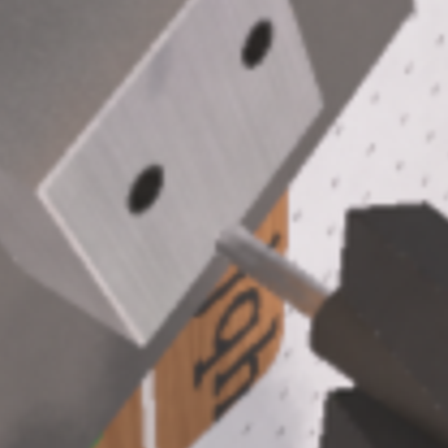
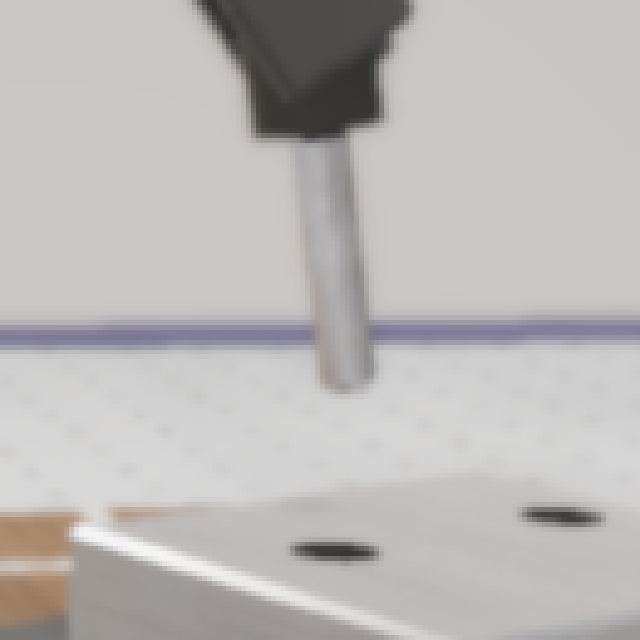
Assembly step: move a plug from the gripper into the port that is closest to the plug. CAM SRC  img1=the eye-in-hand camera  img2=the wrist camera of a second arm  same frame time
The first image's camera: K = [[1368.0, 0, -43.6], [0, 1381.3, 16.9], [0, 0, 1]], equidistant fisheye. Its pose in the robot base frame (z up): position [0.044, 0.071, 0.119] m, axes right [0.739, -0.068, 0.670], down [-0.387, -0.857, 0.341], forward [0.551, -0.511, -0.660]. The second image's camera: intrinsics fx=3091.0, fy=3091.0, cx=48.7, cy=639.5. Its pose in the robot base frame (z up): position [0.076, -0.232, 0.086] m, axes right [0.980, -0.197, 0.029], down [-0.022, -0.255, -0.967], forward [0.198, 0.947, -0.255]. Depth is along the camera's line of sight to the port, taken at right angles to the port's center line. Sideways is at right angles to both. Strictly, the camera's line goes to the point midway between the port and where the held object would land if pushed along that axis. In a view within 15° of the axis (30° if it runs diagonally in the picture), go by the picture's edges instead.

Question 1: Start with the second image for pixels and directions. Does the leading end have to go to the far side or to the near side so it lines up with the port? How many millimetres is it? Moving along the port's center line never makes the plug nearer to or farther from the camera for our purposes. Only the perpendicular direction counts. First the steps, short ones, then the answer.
The second image: leading end at [349, 389], port at [335, 551]
The first image: leading end at [224, 237], port at [145, 189]
Let g be the gap along the axis, d the offset away from the second image's camera, and s the offset to the right in the second image
s ≈ 0.3 mm
In the second image it looks 11.3 mm out along the axis: 0.97 g + 0.22 d = 11.3
In the first image it looks 0.4 mm across the axis (down is positive): -0.88 d - 0.48 s = 0.4
Solving: g = 11.8 mm, d = -0.6 mm
Final answer: far side, 0.6 mm
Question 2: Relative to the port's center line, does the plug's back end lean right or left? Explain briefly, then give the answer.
Leading end at [349, 389]
10 mm back along its center line: [332, 246]
If it were straight, that would be at [357, 245]
The difference has a component of 24.6 px left
At about 14.65 px/mm, that's 24.6 / 14.65 = 1.7 mm
Its back end leans asin(1.7 / 10) = 10° that way, so its leading end points right
Final answer: left
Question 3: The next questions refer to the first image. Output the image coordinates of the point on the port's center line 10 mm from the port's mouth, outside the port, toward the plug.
[212, 226]
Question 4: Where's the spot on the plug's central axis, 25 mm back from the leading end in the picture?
[387, 351]
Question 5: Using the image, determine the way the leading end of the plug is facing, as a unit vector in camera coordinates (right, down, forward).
[-0.54, -0.36, 0.76]
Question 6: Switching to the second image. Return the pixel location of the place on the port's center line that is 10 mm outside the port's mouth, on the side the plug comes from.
[343, 412]
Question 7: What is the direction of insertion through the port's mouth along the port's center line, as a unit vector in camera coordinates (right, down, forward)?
[-0.03, 0.97, 0.25]
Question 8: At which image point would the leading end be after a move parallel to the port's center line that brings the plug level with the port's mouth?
[340, 554]
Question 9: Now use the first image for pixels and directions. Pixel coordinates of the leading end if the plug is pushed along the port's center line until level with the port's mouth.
[146, 194]
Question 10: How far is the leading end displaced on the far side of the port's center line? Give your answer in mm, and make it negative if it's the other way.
0.6
